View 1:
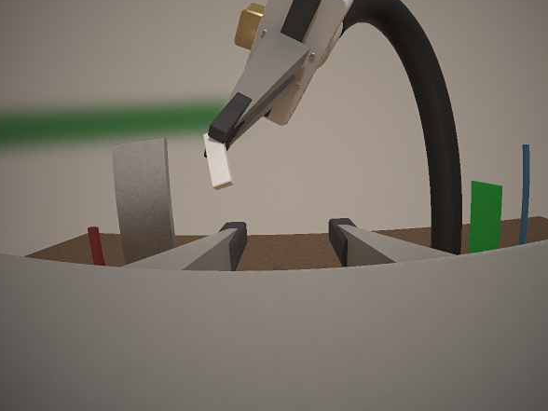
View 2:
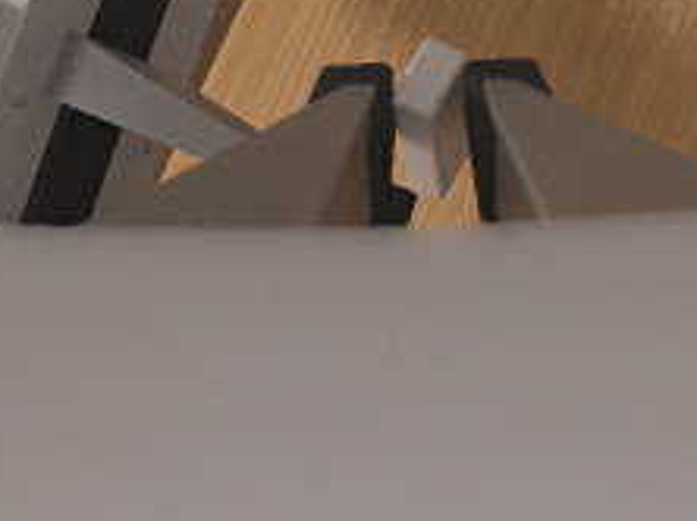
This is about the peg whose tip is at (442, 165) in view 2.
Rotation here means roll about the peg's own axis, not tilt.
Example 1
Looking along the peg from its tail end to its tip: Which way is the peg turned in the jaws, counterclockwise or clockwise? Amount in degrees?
Clockwise, 30 degrees
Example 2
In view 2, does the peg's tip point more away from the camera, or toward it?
Away
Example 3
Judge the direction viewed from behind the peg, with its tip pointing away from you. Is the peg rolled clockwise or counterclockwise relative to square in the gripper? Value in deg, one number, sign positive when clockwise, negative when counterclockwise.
30
